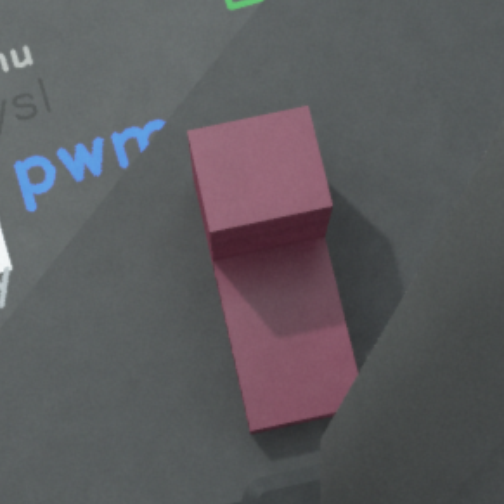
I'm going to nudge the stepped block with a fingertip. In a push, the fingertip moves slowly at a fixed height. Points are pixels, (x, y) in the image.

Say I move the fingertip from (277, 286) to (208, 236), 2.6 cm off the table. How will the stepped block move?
It slides, and turns clockwise by about 10° (seen from above).
